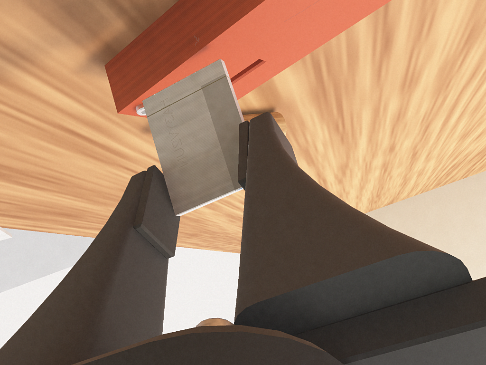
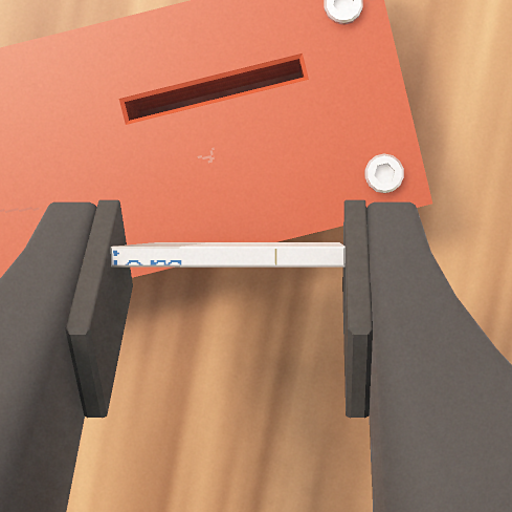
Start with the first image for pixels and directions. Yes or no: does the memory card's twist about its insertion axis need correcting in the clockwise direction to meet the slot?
No
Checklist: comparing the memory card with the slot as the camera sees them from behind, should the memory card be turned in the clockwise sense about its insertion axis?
No
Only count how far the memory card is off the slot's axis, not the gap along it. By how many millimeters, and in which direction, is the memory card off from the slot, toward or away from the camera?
19 mm toward the camera
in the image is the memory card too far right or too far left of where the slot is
too far left
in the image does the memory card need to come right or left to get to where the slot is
right
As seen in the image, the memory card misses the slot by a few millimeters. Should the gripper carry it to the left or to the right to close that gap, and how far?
To the right, 12 mm
